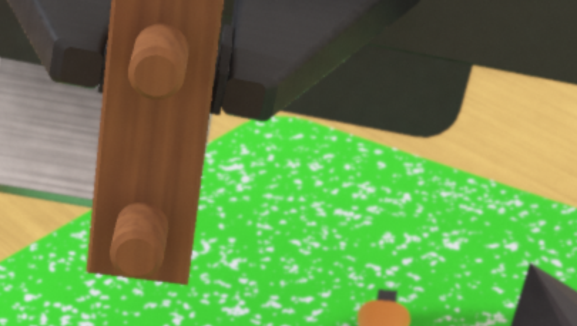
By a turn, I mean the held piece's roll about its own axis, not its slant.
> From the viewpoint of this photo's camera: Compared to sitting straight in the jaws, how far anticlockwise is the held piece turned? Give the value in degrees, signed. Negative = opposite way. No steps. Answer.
+4

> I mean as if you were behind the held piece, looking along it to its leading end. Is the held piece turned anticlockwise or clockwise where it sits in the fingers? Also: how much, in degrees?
4 deg clockwise
